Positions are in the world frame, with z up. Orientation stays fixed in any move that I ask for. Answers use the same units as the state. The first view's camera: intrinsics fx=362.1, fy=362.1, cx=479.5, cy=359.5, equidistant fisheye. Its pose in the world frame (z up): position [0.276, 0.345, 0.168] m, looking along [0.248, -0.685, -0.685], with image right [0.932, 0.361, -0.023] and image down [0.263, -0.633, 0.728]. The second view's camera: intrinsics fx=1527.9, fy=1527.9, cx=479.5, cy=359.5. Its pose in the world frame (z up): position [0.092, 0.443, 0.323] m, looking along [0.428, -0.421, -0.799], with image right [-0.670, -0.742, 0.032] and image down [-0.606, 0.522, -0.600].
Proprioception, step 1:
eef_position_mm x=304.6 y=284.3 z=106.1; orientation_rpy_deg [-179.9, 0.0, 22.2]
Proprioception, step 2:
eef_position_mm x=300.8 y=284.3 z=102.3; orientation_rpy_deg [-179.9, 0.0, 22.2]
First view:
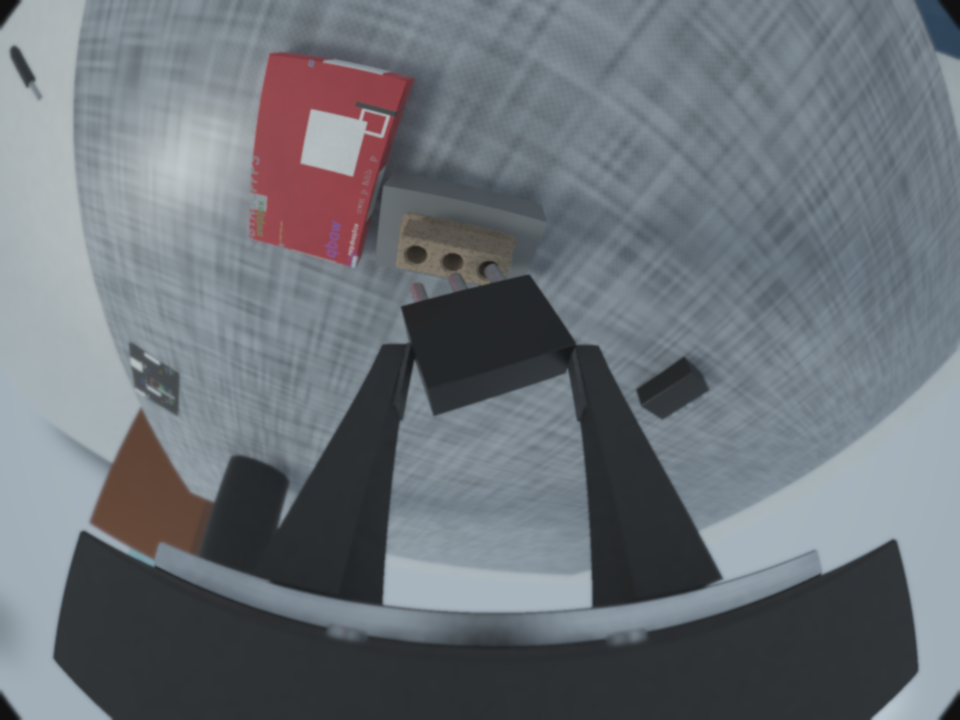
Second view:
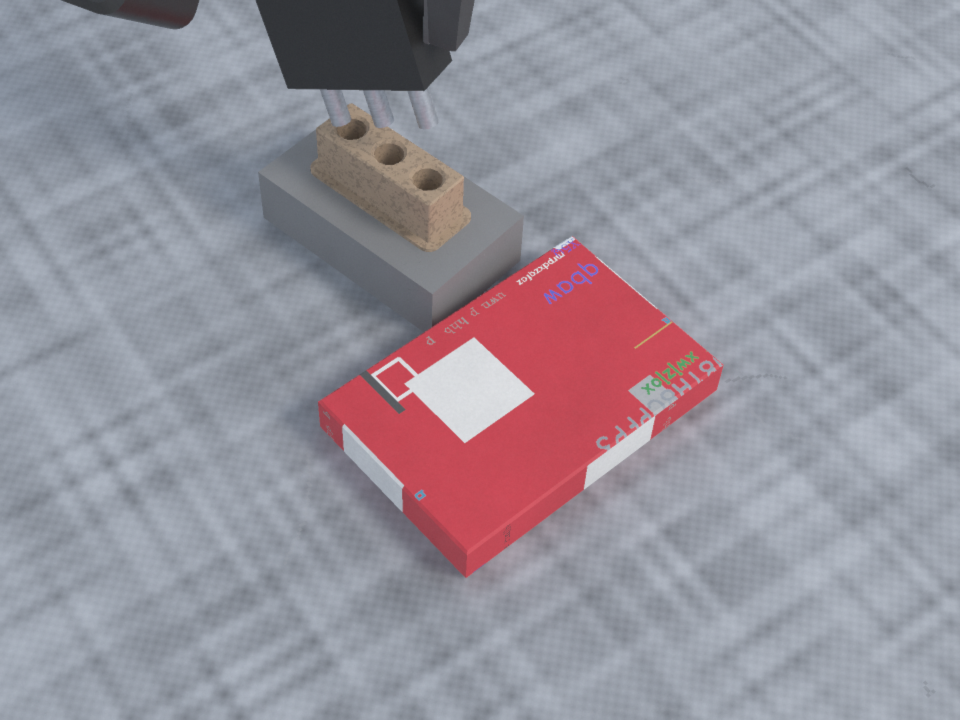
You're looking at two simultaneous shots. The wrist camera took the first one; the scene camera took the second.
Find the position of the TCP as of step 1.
x=304.6 y=284.3 z=106.1
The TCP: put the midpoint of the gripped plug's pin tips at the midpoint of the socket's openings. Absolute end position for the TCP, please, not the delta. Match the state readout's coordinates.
x=299.5 y=284.2 z=93.8
